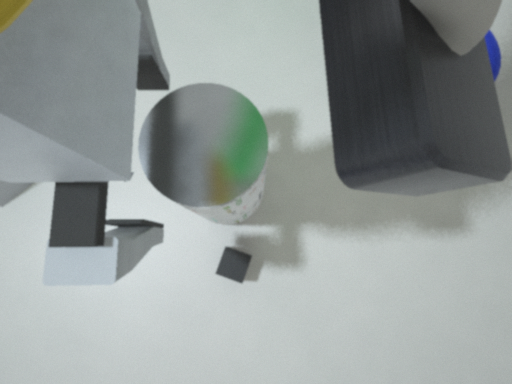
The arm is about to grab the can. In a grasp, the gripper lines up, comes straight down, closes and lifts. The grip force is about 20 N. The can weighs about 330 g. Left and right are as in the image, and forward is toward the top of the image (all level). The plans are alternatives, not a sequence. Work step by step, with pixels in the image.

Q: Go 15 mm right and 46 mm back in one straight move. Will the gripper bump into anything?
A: Path of the gripper's tip: (150, 154) to (172, 234)
Height above the table: 100 mm to 100 mm
After 16 mm, a finger hits the can at (165, 96).
Answer: Yes

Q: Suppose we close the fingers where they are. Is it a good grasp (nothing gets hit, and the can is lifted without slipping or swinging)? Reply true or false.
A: Open fingertips: (153, 90) and (147, 224)
Their height above the table: 100 mm
Way in: clear.
The fingers overlap it by 22 mm from their tips.
They meet a corner or a slope.
That's too steep for friction to hold.
Answer: false

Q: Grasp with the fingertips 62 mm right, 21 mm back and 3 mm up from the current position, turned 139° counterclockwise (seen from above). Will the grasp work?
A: Open fingertips: (210, 245) and (302, 136)
Their height above the table: 103 mm
Way in: clear.
The fingers overlap it by 19 mm from their tips.
They meet a corner or a slope.
That's too steep for friction to hold.
Answer: No.

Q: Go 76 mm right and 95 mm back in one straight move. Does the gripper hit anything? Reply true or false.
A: Path of the gripper's tip: (150, 154) to (283, 328)
Height above the table: 100 mm to 100 mm
After 16 mm, a finger hits the can at (175, 90).
Answer: true

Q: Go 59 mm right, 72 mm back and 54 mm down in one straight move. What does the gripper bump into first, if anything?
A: Path of the gripper's tip: (150, 154) to (254, 275)
Height above the table: 100 mm to 46 mm
After 19 mm, a finger hits the can at (176, 91).
Answer: The can

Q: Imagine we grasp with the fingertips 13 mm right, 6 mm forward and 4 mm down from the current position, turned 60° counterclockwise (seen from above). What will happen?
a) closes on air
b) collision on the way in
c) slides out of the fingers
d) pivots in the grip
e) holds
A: Open fingertips: (119, 116) and (233, 178)
Their height above the table: 96 mm
Way in: a finger hits the can at (241, 154).
Answer: b
